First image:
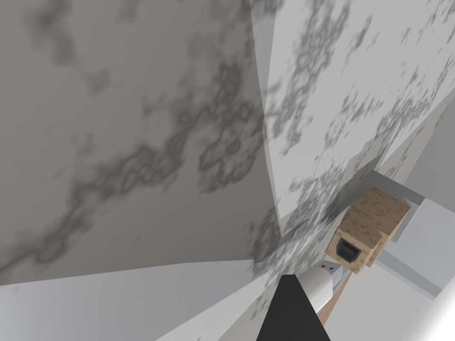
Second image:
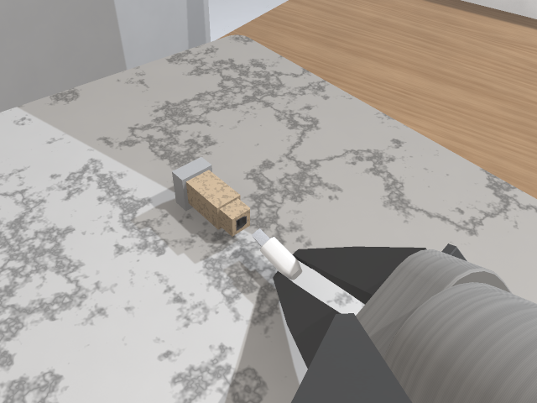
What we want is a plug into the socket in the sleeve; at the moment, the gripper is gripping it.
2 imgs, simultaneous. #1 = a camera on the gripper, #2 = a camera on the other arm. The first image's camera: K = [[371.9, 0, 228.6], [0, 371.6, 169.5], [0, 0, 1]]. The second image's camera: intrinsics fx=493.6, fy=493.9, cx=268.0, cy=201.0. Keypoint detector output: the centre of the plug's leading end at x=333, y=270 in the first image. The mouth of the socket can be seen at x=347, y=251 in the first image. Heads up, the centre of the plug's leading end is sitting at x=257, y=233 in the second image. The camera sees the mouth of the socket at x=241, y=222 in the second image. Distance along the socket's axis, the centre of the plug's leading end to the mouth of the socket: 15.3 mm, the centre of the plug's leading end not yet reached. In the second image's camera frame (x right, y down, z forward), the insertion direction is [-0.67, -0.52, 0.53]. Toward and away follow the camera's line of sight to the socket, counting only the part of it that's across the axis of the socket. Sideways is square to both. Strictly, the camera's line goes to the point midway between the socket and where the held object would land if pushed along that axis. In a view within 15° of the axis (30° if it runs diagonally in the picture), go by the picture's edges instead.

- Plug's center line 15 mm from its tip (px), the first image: x=316, y=285
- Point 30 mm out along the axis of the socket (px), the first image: x=316, y=285
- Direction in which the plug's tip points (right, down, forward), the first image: [0.65, -0.19, 0.74]
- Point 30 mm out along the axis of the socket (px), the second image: x=271, y=247
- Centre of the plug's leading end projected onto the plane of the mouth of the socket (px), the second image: x=242, y=221
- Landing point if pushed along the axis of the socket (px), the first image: x=348, y=253
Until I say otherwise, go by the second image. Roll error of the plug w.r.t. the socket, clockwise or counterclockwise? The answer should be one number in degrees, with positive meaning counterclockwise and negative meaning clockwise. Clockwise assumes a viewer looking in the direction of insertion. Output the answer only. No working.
26
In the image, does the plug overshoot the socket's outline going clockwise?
No.
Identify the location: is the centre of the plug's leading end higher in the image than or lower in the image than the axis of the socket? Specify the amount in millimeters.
1.1 mm higher
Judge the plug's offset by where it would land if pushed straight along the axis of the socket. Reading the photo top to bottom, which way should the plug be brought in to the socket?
Toward the bottom
